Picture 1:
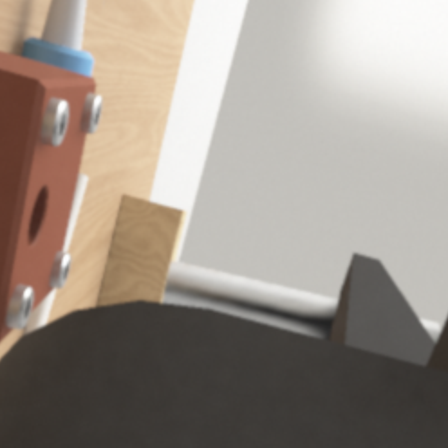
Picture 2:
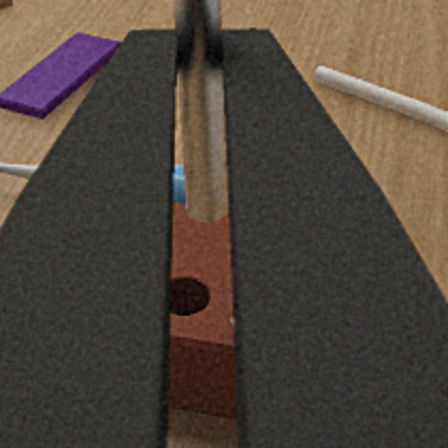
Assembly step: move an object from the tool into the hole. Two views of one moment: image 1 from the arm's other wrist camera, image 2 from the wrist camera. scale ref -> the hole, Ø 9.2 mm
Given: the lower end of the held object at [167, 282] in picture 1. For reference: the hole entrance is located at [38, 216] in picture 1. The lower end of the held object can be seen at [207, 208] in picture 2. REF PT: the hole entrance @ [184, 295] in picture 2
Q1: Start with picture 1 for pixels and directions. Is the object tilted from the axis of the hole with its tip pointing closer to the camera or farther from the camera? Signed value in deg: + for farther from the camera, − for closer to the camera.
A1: 0

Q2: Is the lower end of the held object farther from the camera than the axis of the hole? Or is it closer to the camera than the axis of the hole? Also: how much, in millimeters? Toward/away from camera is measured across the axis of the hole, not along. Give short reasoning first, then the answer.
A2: Picture 1: tip at [167, 282], hole at [38, 216]
Picture 2: tip at [207, 208], hole at [184, 295]
Let g be the gap along the axis, d the offset away from picture 1's camera, and s the offset downward in picture 1
s ≈ 4.7 mm
In picture 1 it looks 20.3 mm out along the axis: 0.98 g + 0.21 d = 20.3
In picture 2 it looks 4.2 mm across the axis (right is positive): 0.5 d + 0.87 s = 4.2
Solving: g = 20.7 mm, d = 0.2 mm
Final answer: Farther, 0.2 mm

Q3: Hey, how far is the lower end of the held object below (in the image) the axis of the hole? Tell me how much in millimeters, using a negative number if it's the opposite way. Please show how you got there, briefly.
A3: Tip at [167, 282], hole at [38, 216]
Gap along the axis ≈ 20.7 mm
Pushed straight in, it lands at [31, 247]
Its miss has a component of 31.5 px down in the image
Scale that way ≈ 6.68 px/mm
Offset = 31.5 / 6.68 = 4.7 mm
Final answer: 4.7
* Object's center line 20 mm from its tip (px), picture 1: [294, 311]
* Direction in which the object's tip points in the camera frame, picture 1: [-0.96, -0.22, -0.15]
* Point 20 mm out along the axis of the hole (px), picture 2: [180, 205]
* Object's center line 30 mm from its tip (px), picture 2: [199, 46]
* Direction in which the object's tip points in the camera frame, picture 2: [0.05, 0.87, 0.50]
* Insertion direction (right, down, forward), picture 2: [0.02, 0.86, 0.51]
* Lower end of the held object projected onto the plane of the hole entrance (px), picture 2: [209, 302]

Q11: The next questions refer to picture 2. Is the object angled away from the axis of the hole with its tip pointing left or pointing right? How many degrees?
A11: Right, 1°
